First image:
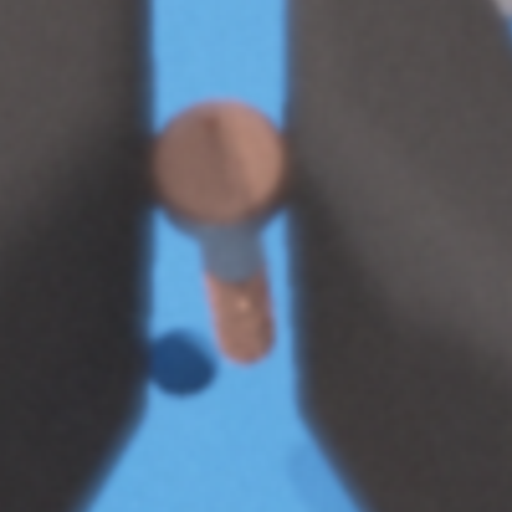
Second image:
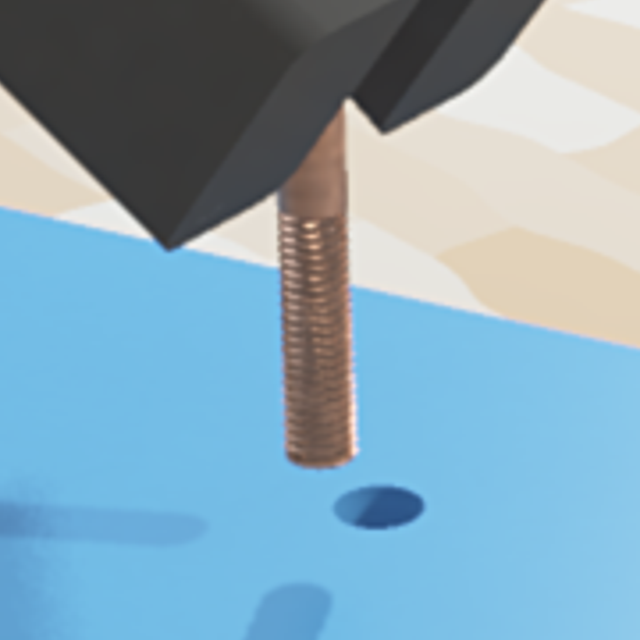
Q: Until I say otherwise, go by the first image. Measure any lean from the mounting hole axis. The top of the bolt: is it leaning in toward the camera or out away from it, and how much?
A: In toward the camera, 1.7 degrees
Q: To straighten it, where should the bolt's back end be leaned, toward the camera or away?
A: It should be leaned away from the camera.
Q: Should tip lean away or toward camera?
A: toward
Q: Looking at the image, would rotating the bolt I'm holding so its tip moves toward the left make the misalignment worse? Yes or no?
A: No
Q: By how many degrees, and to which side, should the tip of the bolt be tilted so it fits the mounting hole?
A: 3.7° to the left
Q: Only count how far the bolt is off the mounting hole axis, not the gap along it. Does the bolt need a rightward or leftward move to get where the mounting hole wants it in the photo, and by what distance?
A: Leftward, 3 mm
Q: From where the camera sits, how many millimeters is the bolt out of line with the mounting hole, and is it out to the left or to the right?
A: 3 mm, to the right
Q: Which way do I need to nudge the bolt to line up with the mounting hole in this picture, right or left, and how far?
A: Left, 3 mm
